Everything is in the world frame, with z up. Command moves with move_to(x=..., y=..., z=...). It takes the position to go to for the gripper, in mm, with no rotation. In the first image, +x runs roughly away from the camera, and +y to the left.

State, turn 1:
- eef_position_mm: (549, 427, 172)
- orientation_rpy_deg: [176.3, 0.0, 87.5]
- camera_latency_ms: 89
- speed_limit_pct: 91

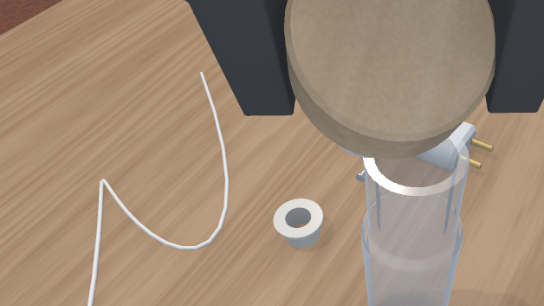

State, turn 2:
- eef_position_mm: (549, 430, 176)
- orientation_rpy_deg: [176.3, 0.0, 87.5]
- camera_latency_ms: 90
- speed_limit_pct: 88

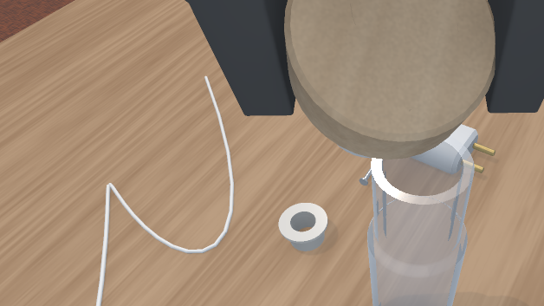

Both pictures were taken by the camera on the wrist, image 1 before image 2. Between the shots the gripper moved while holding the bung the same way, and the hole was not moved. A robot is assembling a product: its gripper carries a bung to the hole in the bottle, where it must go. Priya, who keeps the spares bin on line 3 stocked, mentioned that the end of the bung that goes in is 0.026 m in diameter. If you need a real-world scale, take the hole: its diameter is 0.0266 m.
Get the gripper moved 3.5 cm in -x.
move_to(x=514, y=430, z=176)
